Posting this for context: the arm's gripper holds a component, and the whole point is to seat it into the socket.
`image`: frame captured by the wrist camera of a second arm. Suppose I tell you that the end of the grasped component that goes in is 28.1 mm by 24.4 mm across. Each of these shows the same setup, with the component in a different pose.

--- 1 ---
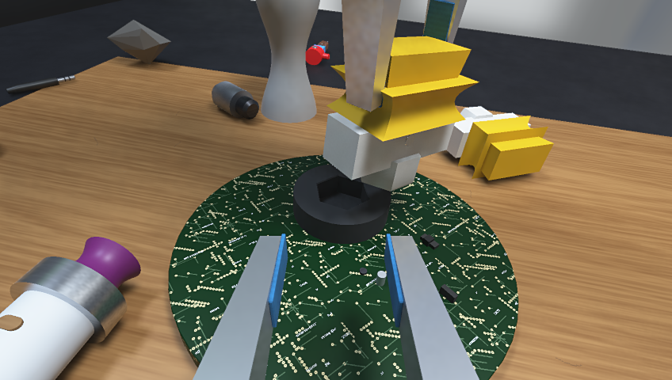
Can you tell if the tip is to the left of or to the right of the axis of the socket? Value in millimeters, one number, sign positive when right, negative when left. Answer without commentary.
+18.6
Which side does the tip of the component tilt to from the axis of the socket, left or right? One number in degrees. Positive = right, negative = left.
-2
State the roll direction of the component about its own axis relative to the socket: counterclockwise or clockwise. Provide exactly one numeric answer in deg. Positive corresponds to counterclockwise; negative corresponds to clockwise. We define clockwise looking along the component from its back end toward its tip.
-2
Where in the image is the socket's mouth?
(342, 191)
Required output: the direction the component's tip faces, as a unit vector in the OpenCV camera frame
[-0.11, 0.82, 0.57]

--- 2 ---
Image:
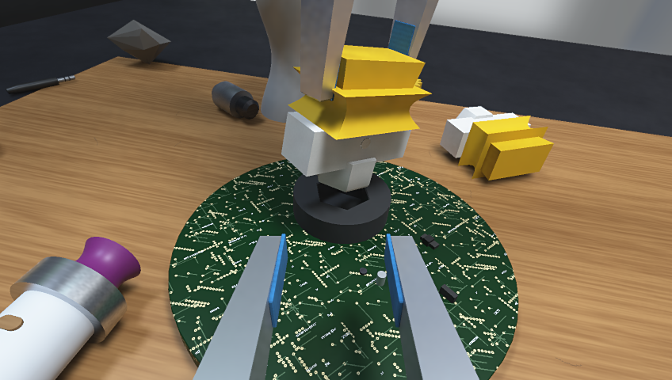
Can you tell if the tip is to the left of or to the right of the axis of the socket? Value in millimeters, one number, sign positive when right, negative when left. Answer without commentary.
-1.4
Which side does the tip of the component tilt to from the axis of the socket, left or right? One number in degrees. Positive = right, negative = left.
-7
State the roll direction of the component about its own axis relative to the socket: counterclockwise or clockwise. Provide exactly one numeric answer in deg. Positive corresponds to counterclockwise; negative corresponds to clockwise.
-1
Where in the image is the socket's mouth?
(342, 191)
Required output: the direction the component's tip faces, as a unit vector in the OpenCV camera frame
[-0.19, 0.83, 0.52]

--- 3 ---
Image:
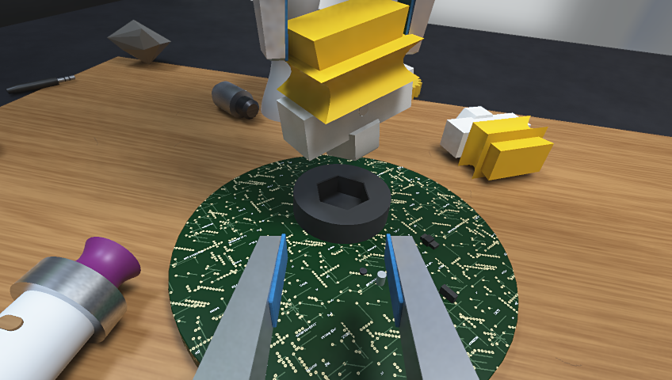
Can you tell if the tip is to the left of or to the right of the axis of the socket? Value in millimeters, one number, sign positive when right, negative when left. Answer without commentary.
+1.3
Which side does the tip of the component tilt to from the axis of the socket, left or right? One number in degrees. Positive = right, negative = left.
+7
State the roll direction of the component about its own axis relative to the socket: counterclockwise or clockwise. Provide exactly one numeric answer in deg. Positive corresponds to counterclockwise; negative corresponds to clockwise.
0
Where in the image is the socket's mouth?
(342, 191)
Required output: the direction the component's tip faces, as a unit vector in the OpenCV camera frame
[0.07, 0.71, 0.71]

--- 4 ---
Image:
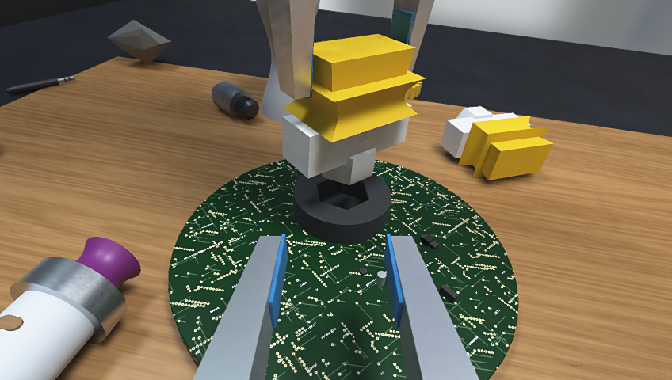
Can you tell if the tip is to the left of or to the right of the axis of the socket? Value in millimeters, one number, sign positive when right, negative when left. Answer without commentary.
0.0
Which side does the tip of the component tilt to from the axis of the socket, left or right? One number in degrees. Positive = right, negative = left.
0
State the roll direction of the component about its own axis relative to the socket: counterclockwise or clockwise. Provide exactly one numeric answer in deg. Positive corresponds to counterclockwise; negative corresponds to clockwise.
0
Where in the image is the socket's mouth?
(342, 191)
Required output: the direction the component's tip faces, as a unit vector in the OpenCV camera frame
[-0.07, 0.79, 0.61]

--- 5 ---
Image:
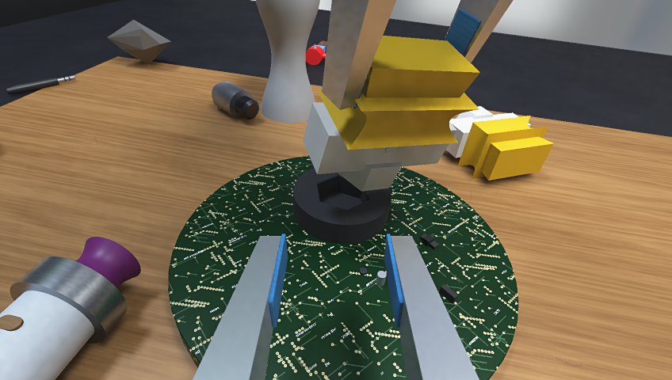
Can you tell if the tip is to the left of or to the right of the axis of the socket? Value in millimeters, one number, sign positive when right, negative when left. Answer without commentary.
+9.5
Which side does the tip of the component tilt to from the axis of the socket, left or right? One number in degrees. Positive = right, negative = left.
-10
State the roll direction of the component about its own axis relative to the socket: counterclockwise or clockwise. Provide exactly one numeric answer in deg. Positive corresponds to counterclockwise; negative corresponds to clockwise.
-17
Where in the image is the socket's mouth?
(342, 191)
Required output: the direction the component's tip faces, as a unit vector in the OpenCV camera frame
[-0.23, 0.66, 0.71]
